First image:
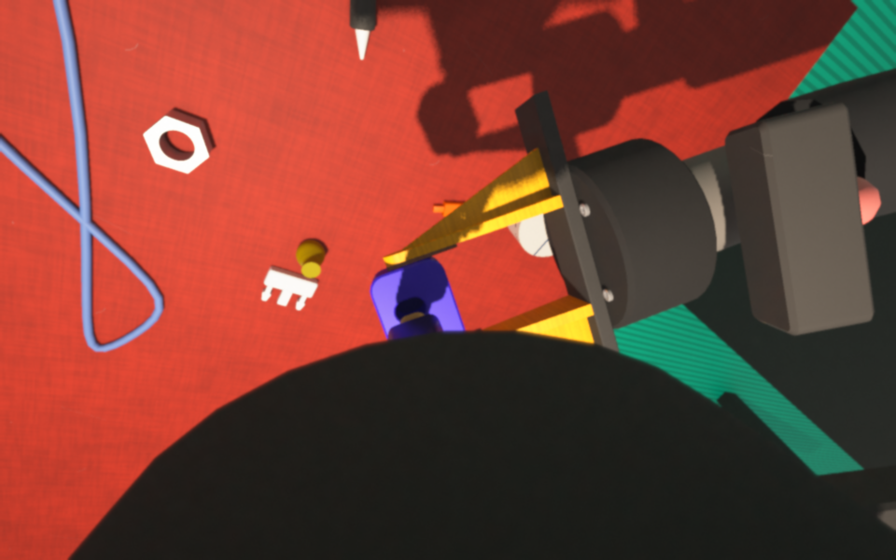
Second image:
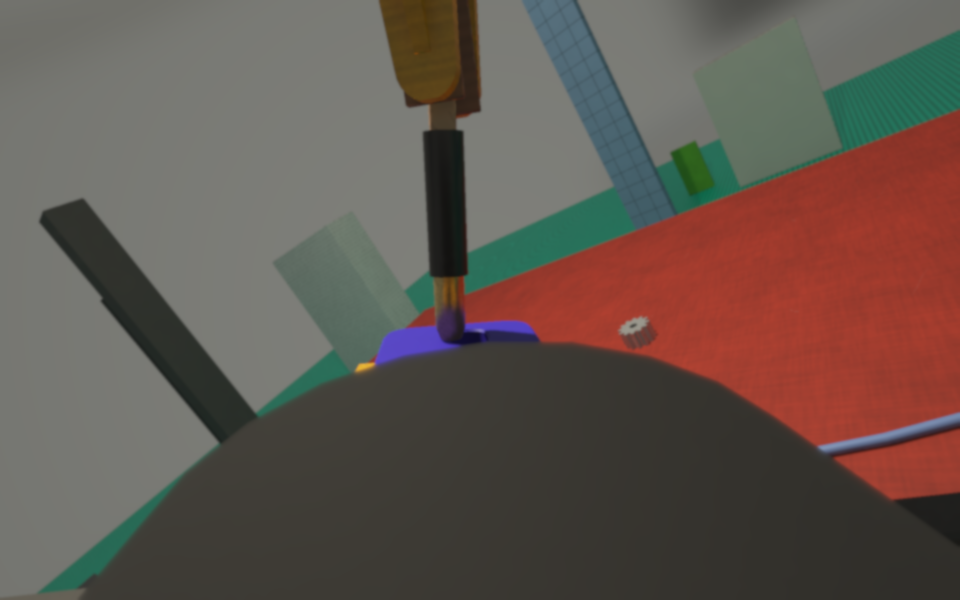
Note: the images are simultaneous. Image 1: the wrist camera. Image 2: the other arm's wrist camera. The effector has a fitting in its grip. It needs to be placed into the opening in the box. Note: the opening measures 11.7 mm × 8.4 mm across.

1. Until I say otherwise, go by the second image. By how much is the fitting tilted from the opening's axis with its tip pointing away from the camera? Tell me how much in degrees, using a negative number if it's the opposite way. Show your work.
If it were straight, the fitting would be seen about 73° from end-on
It's seen about 73° from end-on
Its back end leans 73 - 73 = 0°
Answer: 0

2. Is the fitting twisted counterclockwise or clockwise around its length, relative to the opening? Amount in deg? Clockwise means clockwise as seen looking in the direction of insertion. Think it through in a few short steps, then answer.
Across its tip, its midline runs from (440, 336) to (461, 335)
Matched to the opening, that would run from (440, 336) to (461, 335)
So it's rolled about 0°
Answer: 0°

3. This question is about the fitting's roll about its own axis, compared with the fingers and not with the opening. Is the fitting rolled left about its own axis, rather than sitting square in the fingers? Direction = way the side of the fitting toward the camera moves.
no

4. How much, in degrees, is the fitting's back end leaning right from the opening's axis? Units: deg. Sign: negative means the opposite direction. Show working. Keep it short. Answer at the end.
Tip at (451, 336)
50 mm back along its center line: (441, 111)
If it were straight, that would be at (435, 111)
The difference has a component of 6.4 px right
At about 4.7 px/mm, that's 6.4 / 4.7 = 1.4 mm
Its back end leans asin(1.4 / 50) = 2° that way, so its tip points left
Answer: 2
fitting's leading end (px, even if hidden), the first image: (413, 321)
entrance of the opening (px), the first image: (410, 310)
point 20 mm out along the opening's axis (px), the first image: (412, 323)
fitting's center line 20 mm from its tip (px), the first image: (415, 334)
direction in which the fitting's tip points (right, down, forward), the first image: [-0.11, -0.13, 0.99]
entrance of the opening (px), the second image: (469, 336)
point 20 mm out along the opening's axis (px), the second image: (464, 251)
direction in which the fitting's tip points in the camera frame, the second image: [0.03, 0.98, 0.22]
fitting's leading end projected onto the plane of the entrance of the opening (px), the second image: (451, 337)
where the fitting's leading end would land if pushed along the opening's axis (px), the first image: (413, 321)

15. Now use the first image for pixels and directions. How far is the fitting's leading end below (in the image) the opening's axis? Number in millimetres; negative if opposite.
4.4
